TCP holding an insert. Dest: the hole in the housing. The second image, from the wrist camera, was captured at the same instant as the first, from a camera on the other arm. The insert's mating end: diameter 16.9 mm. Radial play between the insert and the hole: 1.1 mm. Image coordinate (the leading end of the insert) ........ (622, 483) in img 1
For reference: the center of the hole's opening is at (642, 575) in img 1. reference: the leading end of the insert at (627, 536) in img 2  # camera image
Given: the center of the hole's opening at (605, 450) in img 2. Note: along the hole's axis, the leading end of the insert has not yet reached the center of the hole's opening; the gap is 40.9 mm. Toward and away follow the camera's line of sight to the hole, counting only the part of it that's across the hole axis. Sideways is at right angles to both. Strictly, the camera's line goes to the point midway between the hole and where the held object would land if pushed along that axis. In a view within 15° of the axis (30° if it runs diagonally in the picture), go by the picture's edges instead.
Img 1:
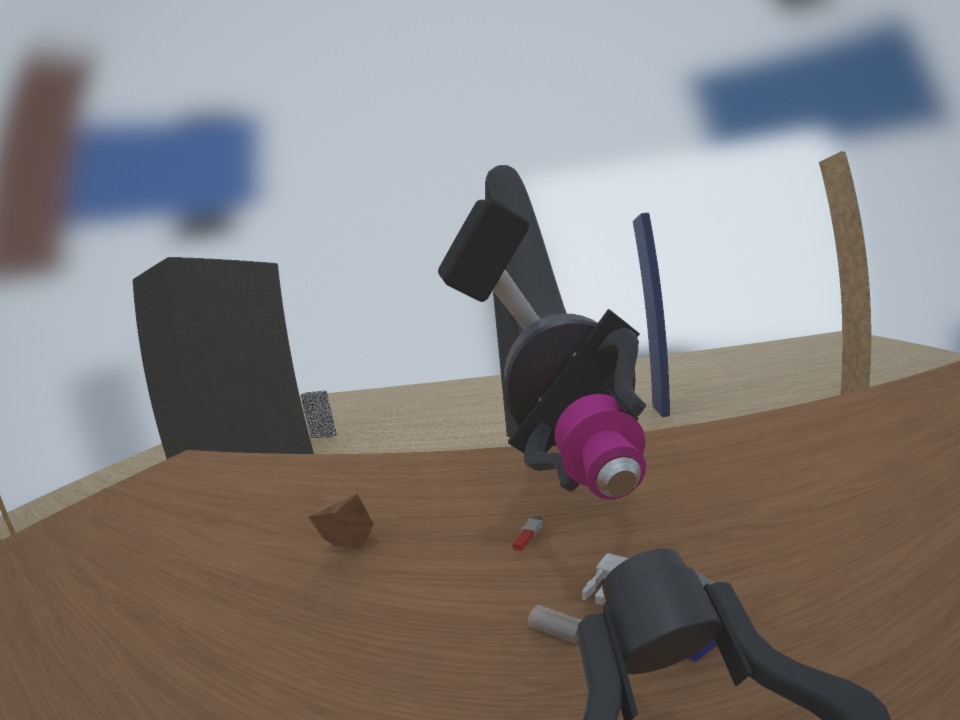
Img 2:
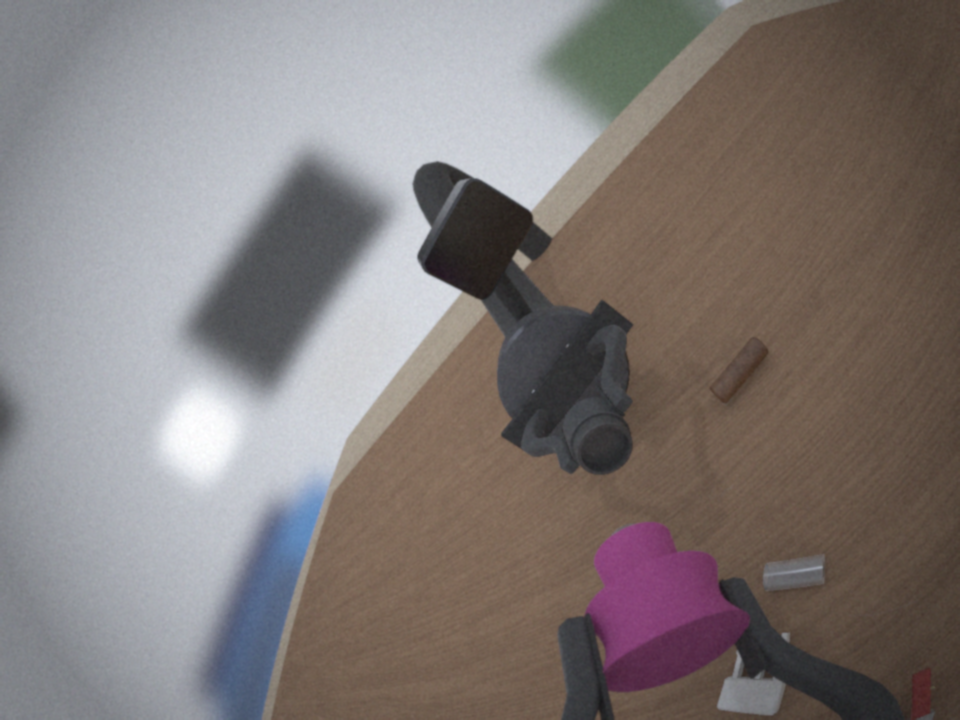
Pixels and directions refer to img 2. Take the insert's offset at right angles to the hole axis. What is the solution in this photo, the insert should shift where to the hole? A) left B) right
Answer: B
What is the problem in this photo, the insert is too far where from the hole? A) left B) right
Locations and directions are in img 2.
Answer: A
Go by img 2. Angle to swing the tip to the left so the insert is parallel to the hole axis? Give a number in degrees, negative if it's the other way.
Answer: -1
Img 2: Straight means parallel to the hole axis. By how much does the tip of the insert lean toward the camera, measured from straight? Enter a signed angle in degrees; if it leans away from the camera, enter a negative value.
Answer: 6°
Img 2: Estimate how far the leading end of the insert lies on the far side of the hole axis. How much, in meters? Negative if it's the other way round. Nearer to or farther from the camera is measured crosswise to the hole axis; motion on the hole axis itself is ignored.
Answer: 0.0056
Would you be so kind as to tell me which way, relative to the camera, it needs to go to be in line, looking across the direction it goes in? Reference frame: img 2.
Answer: Toward the camera
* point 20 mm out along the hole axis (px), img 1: (620, 523)
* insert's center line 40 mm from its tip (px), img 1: (594, 432)
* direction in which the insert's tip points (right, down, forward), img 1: [-0.03, 0.27, -0.96]
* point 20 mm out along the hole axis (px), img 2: (620, 477)
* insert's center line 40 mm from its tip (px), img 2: (675, 653)
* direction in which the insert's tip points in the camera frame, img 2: [0.00, -0.32, 0.95]
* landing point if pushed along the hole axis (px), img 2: (597, 468)
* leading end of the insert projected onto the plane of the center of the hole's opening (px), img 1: (665, 574)
